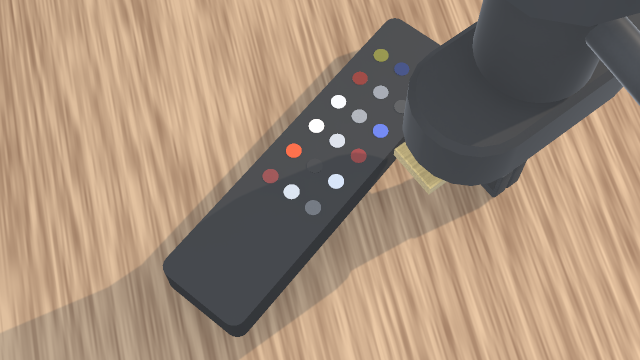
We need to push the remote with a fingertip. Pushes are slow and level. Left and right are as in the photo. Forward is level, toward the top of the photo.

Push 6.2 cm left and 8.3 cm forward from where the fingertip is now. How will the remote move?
It slides, and turns counterclockwise by about 40° (seen from above).
